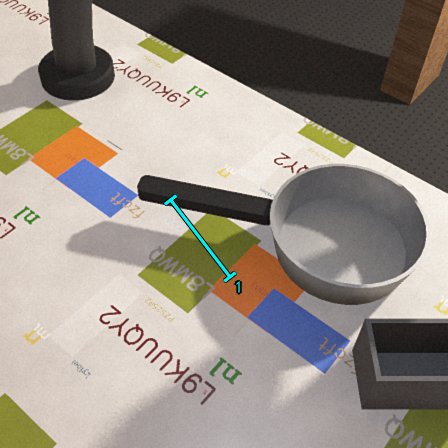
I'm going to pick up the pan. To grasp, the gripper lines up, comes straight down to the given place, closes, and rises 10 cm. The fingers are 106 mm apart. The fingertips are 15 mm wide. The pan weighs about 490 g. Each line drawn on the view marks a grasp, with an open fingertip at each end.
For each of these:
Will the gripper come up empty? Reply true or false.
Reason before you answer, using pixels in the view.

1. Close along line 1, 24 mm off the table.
Open fingertips: [170, 199] and [229, 276]
Way in: a finger hits the pan at [162, 189].
Answer: true
